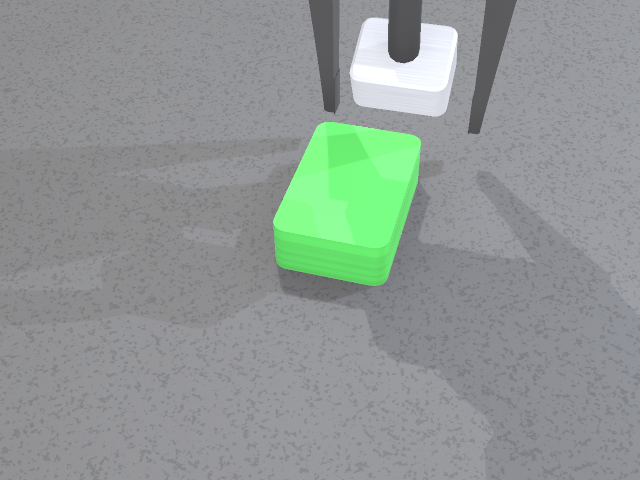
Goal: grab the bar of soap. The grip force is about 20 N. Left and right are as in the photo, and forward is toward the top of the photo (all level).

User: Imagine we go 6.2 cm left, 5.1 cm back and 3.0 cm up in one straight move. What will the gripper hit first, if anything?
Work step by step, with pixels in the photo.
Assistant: Path of the gripper's tip: (402, 118) to (287, 133)
Height above the table: 2.3 cm to 5.3 cm
Nothing is in the way.
Answer: Nothing
